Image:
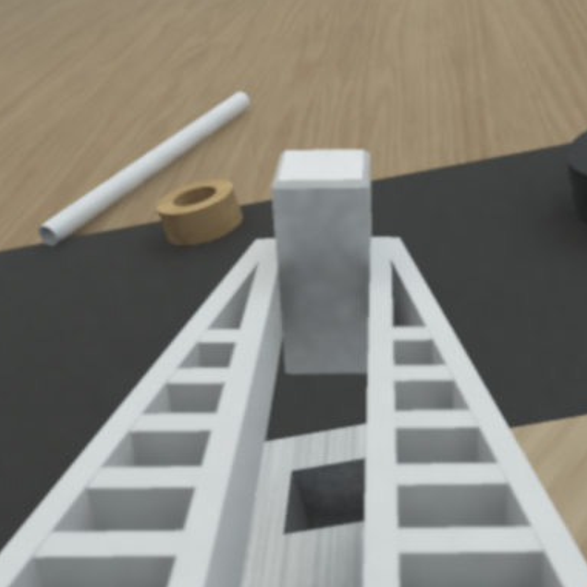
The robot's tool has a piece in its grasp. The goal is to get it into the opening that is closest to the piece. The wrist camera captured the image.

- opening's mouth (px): [332, 493]
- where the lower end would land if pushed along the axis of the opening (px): [360, 453]

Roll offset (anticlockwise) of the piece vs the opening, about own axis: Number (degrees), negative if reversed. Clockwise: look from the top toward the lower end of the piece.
0
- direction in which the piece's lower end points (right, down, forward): [0.01, 0.88, 0.47]
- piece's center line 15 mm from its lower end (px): [326, 253]
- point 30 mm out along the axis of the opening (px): [273, 306]
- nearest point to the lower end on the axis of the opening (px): [300, 391]
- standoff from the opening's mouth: 17.3 mm
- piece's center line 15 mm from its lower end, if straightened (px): [303, 255]
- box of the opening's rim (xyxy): [282, 455, 378, 535]
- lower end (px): [331, 353]

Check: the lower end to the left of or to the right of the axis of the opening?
right

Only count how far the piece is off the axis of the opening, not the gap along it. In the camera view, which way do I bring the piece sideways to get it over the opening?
To the left

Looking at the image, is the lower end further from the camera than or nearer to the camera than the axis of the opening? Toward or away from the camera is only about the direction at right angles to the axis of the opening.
further

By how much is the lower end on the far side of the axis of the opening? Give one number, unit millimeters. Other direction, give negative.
+6.5
